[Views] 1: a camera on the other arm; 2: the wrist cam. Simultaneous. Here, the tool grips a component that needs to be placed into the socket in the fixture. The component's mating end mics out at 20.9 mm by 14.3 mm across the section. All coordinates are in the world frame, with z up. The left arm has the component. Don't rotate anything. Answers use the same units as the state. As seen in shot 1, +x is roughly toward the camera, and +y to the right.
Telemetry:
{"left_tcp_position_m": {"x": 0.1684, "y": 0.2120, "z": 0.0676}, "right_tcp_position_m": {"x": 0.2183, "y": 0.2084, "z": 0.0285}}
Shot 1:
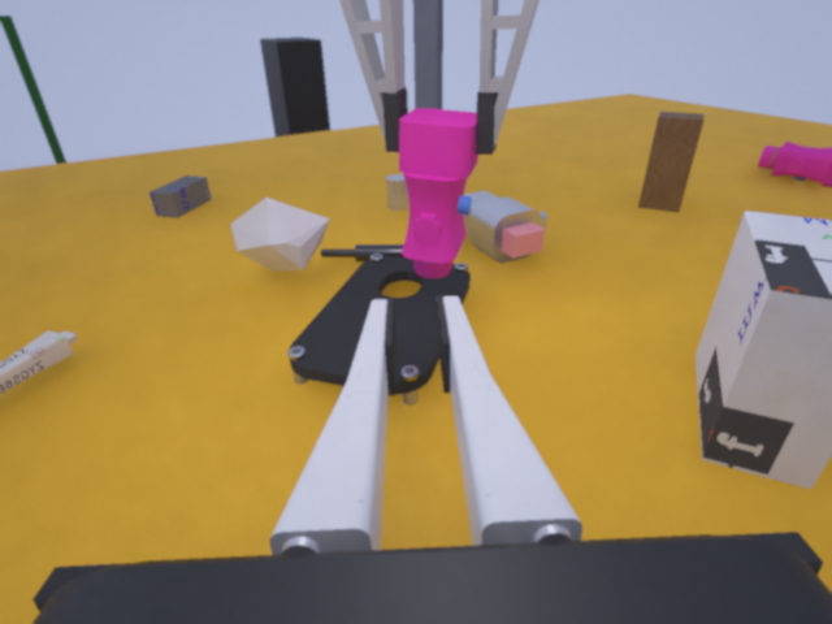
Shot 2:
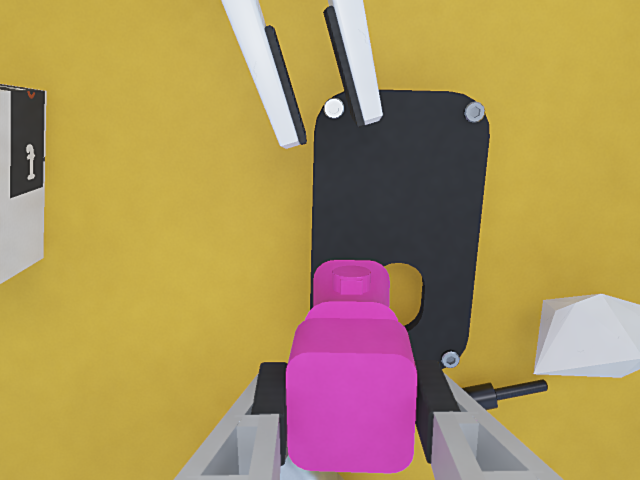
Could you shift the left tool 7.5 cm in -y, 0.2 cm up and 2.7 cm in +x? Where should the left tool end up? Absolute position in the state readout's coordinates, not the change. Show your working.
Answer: Now at {"x": 0.1684, "y": 0.2120, "z": 0.0676}
Move by {"x": 0.0270, "y": -0.0750, "z": 0.0020}
x: 0.1684 + 0.0270 = 0.1954
y: 0.2120 - 0.0750 = 0.1370
z: 0.0676 + 0.0020 = 0.0696
Answer: {"x": 0.1954, "y": 0.1370, "z": 0.0696}

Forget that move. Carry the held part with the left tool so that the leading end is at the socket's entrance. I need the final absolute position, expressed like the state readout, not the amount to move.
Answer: {"x": 0.1638, "y": 0.1978, "z": 0.0568}
